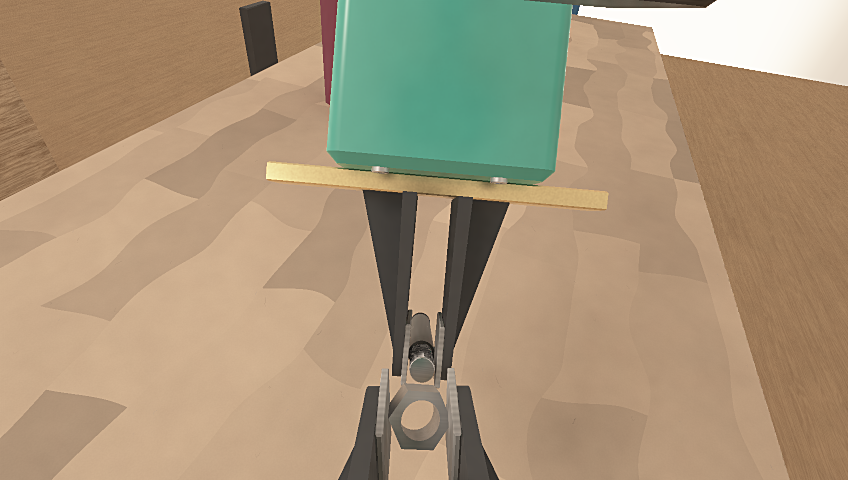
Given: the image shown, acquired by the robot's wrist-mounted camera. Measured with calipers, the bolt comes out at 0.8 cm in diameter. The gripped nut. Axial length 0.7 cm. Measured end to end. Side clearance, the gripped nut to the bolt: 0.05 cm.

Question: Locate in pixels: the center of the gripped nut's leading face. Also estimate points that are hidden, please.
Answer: [415, 410]

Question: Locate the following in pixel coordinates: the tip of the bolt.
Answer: [422, 370]

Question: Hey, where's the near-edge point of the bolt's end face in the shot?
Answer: [421, 357]

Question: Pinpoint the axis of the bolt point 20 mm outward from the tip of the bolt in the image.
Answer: [422, 392]

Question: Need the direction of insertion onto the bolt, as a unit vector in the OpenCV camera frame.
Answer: [-0.01, 0.02, 1.00]

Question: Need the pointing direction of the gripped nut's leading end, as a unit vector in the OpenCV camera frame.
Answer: [-0.20, 0.06, 0.98]

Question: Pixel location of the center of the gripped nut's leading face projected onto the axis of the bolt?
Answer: [423, 399]

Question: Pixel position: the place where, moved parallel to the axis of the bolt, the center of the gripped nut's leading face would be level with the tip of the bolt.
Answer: [415, 379]

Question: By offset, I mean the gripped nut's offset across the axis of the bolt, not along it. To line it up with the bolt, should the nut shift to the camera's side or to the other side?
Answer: the camera's side

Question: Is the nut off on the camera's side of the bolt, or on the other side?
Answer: the other side

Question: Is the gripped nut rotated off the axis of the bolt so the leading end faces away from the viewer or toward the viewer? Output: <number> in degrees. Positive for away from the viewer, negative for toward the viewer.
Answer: 2

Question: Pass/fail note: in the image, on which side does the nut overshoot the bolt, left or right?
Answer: Left

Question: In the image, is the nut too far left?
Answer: Yes
